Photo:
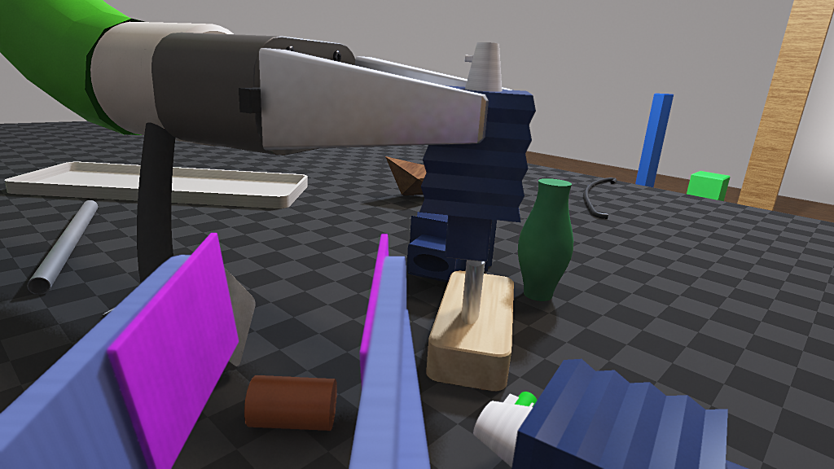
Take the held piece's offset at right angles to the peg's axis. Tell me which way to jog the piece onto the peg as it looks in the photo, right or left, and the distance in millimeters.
Right, 4.0 millimeters

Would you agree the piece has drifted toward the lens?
Yes

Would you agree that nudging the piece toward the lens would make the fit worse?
Yes

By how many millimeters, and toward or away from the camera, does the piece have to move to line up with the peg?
3.8 mm away from the camera.

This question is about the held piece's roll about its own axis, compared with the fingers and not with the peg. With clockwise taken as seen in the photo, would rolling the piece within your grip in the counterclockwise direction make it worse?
Yes

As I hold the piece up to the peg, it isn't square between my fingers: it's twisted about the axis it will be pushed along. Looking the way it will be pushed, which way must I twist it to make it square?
Clockwise

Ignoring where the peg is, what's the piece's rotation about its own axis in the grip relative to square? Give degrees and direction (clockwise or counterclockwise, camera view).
16° counterclockwise
